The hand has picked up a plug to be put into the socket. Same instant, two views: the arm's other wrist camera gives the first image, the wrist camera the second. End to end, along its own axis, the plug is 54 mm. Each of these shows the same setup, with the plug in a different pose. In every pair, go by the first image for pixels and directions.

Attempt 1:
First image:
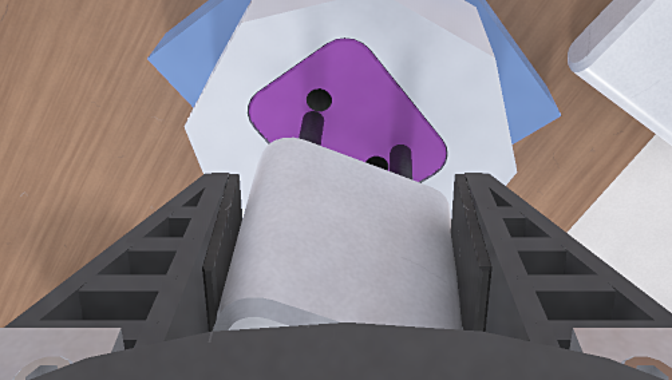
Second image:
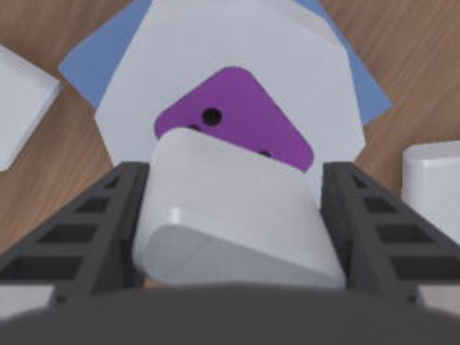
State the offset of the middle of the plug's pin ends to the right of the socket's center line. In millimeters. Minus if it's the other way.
1.9
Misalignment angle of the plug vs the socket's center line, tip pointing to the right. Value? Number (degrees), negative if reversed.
0.7
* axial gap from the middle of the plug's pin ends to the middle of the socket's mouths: 0.5 mm

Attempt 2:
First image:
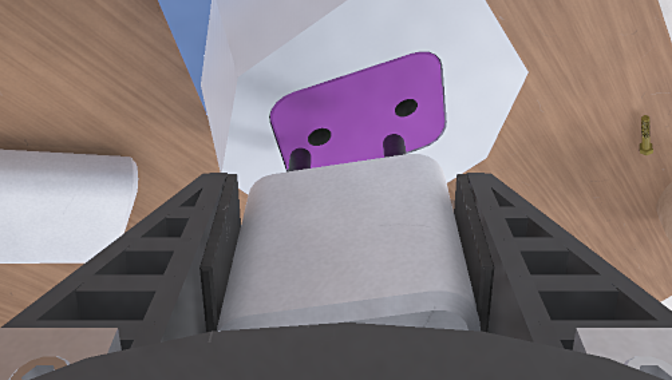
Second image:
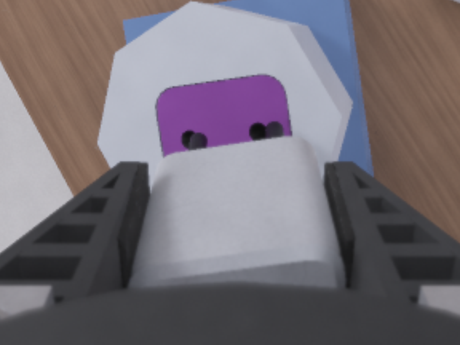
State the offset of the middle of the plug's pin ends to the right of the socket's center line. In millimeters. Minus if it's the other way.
-5.2
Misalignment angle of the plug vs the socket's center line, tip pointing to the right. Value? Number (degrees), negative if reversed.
10.3
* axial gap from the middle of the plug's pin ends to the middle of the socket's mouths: 4.6 mm

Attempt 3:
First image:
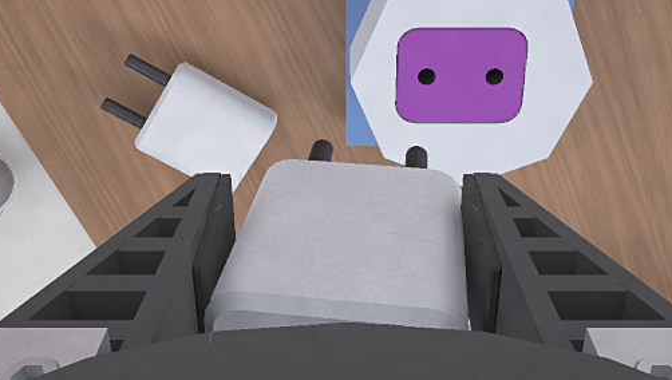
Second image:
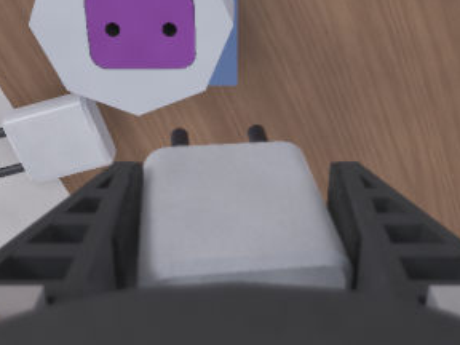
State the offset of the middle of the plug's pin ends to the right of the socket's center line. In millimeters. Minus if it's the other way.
-24.7
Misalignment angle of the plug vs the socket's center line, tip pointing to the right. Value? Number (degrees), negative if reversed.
6.7
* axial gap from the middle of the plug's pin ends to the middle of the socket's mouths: 56.9 mm
